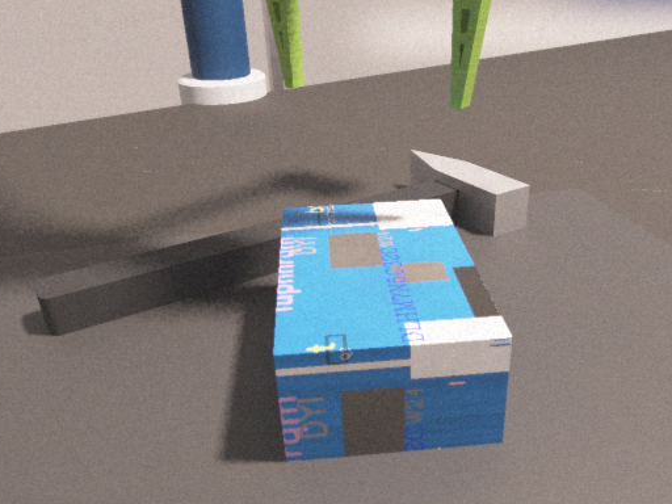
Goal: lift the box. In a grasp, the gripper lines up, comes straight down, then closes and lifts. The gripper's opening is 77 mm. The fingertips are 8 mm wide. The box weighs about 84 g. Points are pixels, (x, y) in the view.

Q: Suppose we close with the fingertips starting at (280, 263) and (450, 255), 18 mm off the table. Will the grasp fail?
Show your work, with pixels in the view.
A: Way in: clear.
The fingers overlap it by 23 mm from their tips.
Width at the pads: 70 mm
Once gripped, the pads press on it head-on.
Weight: about 84 g
Center of mass: (376, 308), 50 mm horizontally from the middle of where it's gripped
The pads can hold that.
Answer: No
